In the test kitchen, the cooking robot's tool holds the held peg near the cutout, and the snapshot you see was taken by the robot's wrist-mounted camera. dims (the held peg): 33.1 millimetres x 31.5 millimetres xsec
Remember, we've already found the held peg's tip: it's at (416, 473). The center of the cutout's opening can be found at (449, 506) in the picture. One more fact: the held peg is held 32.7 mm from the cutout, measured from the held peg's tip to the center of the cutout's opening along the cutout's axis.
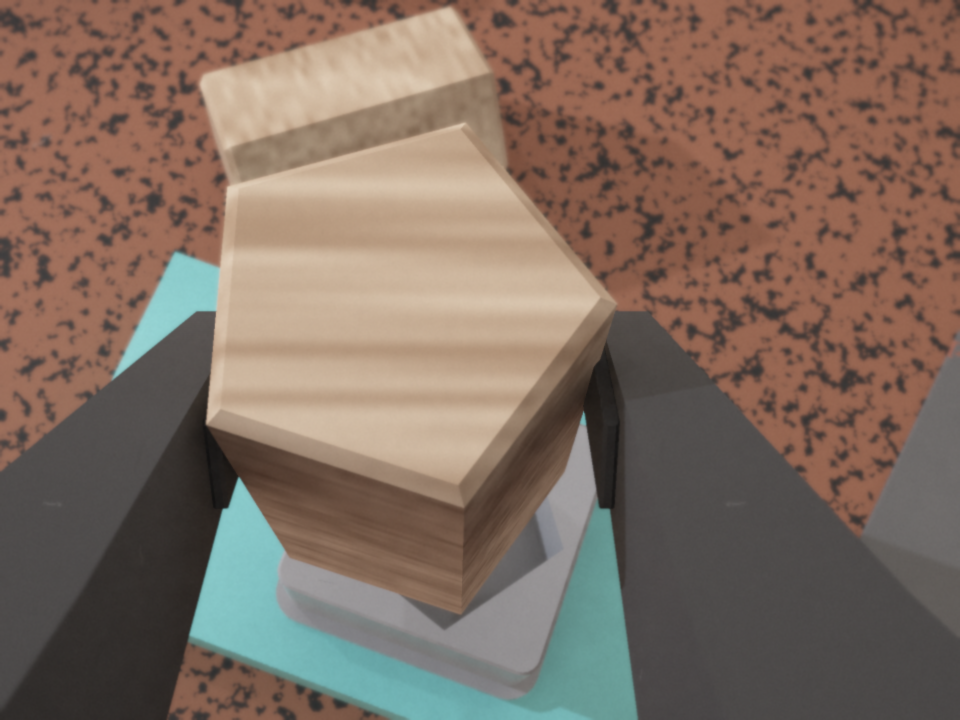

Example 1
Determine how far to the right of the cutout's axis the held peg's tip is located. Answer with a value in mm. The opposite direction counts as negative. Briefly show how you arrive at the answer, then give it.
Leading end at (416, 473), cutout at (449, 506)
Gap along the axis ≈ 32.7 mm
Pushed straight in, it lands at (410, 528)
Its miss has a component of 37.9 px to the left
Scale that way ≈ 6.95 px/mm
Offset = 37.9 / 6.95 = 5.5 mm
Answer: -5.5

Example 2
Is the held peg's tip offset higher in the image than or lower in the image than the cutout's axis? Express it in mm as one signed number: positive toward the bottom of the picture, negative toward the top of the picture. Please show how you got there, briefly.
Leading end at (416, 473), cutout at (449, 506)
Gap along the axis ≈ 32.7 mm
Pushed straight in, it lands at (410, 528)
Its miss has a component of 22.3 px toward the bottom of the picture
Scale that way ≈ 6.86 px/mm
Offset = 22.3 / 6.86 = 3.3 mm
Answer: +3.3

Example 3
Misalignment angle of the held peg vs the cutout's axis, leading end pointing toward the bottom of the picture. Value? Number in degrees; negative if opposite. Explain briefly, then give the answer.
Leading end at (416, 473)
50 mm back along its center line: (396, 298)
If it were straight, that would be at (430, 320)
The difference has a component of 21.7 px toward the top of the picture
At about 11.95 px/mm, that's 21.7 / 11.95 = 1.8 mm
Its upper end leans asin(1.8 / 50) = 2° that way, so its leading end points toward the bottom of the picture
Answer: +2

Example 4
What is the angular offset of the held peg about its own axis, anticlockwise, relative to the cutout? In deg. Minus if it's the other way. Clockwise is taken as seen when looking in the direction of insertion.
+20

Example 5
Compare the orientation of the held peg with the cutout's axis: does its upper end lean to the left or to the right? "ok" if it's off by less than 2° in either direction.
left

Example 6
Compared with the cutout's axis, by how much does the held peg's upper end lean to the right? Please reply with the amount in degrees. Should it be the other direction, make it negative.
-3
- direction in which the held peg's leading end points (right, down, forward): [-0.02, 0.36, 0.93]
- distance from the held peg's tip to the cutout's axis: 6.3 mm
